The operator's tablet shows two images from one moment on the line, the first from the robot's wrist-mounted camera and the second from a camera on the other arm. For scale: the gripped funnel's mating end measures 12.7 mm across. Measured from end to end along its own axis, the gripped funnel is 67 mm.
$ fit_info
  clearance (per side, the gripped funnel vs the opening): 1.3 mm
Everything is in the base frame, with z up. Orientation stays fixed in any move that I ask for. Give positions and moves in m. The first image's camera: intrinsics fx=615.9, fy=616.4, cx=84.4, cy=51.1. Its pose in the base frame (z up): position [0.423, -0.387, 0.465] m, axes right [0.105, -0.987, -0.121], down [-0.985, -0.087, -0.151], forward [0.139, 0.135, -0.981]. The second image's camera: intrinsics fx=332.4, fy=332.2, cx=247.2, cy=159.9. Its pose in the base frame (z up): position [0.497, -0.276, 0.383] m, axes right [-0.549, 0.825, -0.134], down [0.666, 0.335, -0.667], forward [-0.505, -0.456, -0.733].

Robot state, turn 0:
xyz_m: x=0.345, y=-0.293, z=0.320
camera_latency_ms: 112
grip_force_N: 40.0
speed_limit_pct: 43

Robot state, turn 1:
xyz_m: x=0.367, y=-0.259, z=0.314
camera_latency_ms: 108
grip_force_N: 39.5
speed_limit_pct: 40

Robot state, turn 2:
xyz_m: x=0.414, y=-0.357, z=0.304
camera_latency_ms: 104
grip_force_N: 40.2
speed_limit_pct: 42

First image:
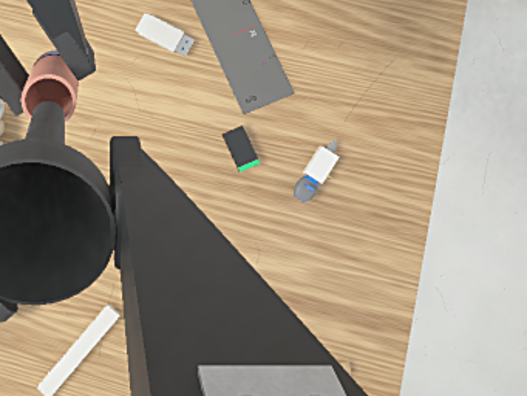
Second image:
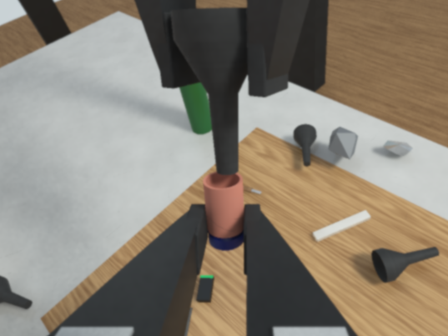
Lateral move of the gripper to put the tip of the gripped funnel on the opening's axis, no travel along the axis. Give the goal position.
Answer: x=0.418, y=-0.357, z=0.306
